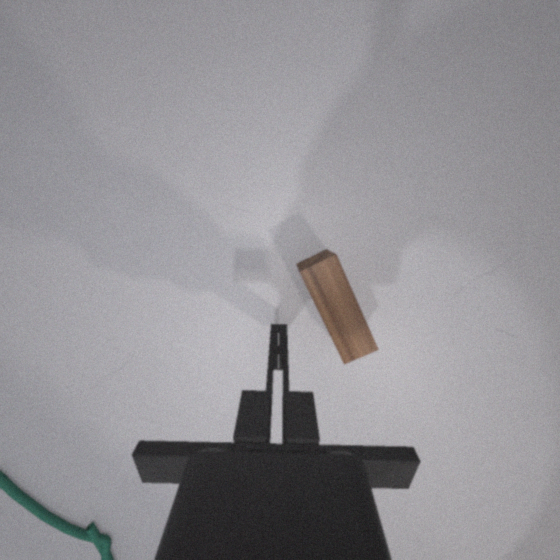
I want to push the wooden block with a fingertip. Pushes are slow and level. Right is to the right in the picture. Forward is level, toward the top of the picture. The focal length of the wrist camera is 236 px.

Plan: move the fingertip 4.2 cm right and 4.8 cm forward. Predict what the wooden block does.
It slides, and turns clockwise by about 45° (seen from above).
